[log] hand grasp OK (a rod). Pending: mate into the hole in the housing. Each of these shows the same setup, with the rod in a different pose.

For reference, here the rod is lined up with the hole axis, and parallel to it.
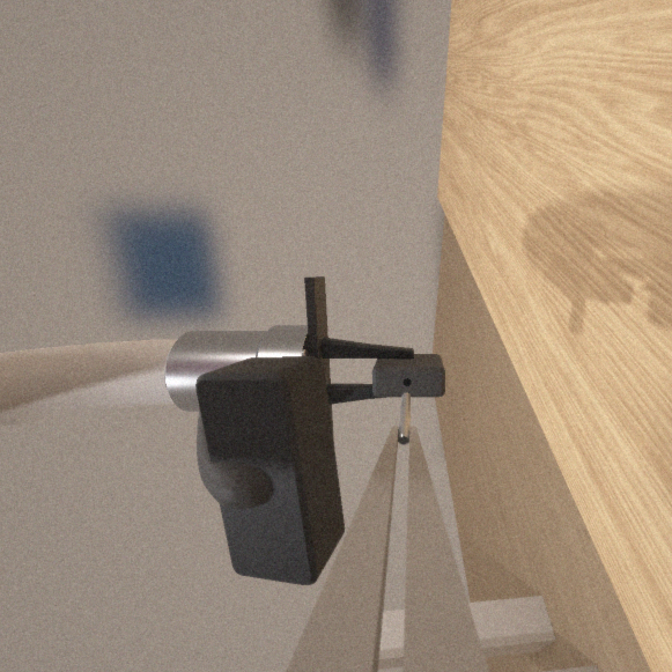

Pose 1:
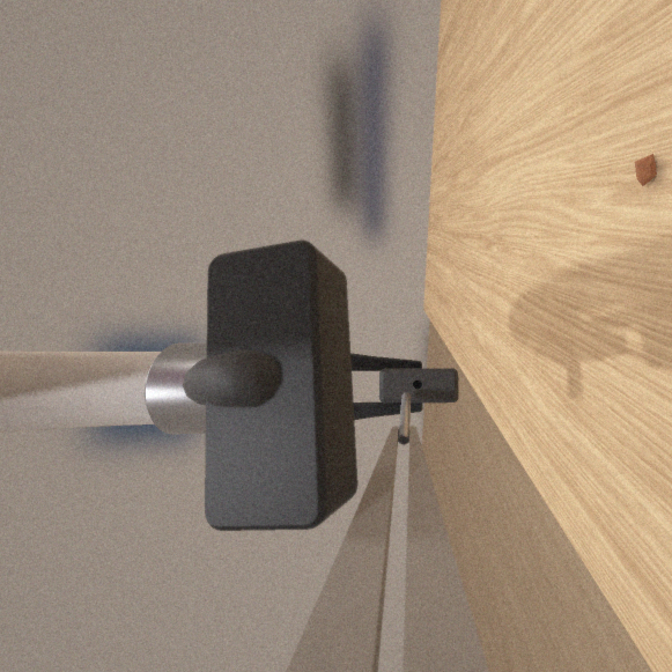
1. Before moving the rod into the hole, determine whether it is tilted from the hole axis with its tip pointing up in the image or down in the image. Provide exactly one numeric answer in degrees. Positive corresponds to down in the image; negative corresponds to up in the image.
-20

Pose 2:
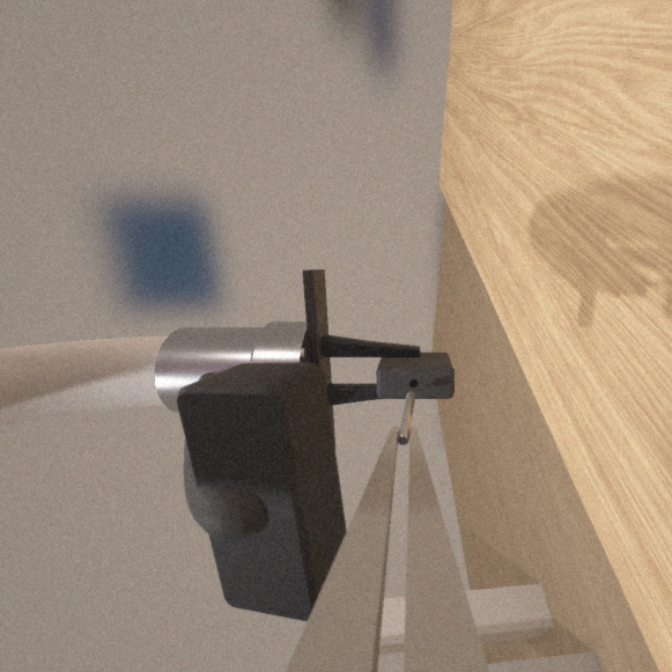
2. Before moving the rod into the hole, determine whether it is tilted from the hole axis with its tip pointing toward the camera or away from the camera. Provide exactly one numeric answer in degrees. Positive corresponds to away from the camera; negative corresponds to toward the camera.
0

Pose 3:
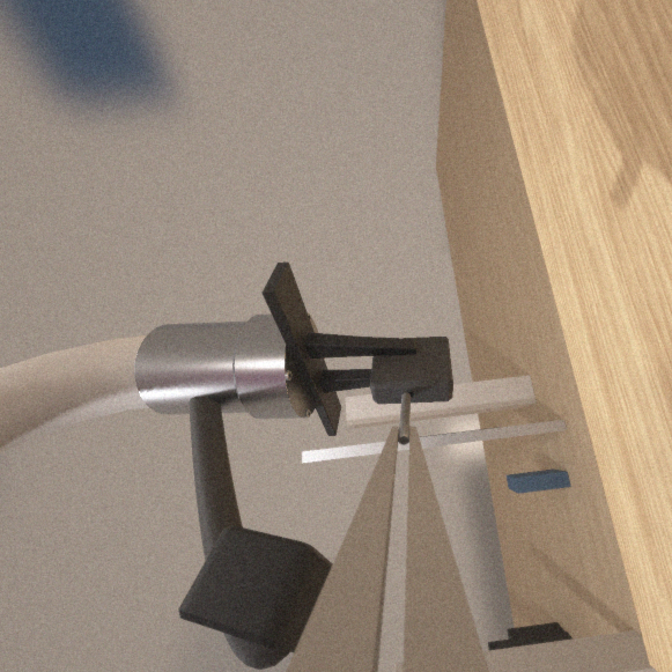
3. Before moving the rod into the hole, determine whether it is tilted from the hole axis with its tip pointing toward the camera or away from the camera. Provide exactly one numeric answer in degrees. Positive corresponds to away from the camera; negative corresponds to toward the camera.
33

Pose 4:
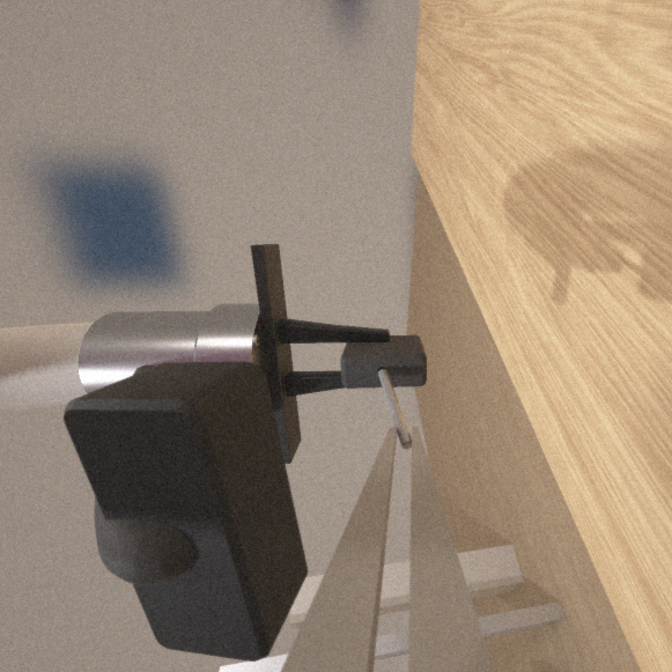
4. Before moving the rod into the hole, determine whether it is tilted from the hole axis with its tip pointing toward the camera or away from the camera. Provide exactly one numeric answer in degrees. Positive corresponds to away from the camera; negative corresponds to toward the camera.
-16

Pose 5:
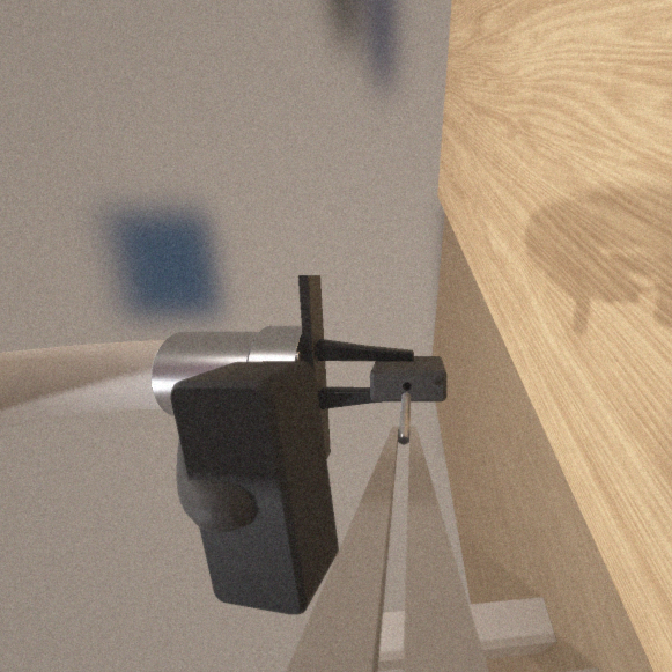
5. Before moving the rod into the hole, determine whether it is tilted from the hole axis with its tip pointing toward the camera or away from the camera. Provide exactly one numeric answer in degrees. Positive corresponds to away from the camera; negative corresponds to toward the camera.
0

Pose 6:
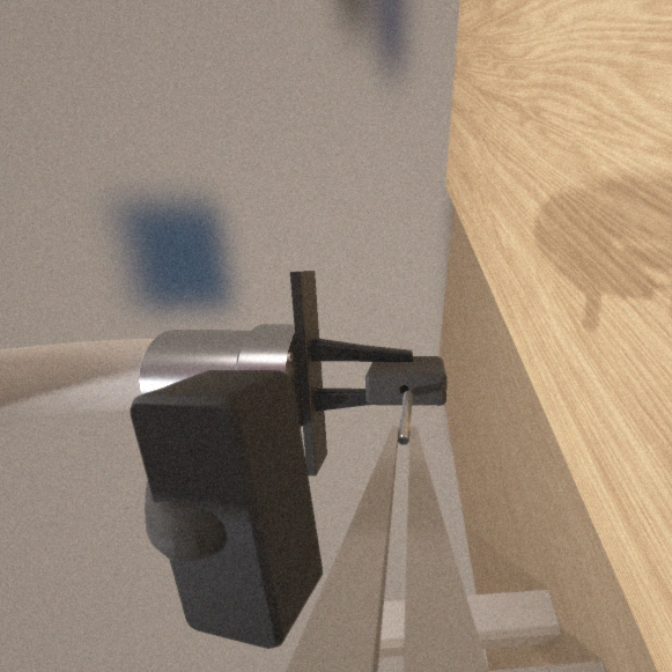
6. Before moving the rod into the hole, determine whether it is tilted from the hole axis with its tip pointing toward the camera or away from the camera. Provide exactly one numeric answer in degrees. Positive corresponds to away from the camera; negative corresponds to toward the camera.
0

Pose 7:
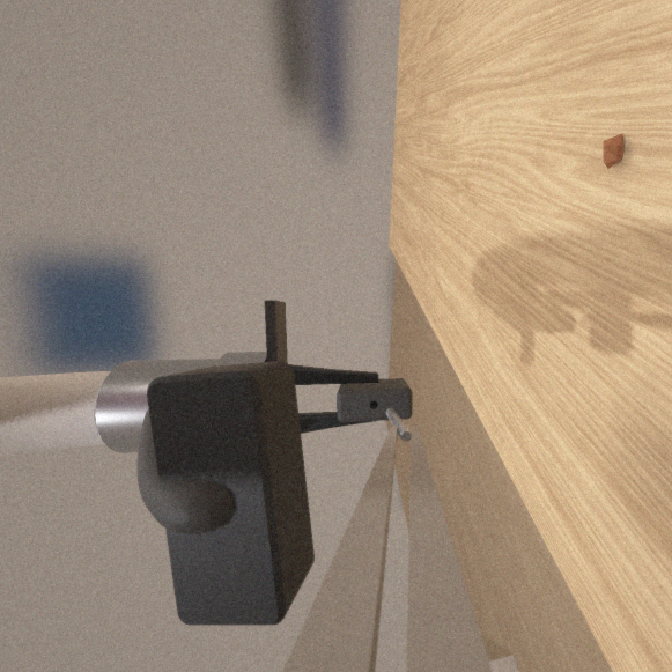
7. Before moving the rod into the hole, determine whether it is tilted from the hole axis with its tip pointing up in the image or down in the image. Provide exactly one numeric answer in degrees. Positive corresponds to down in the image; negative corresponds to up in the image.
4
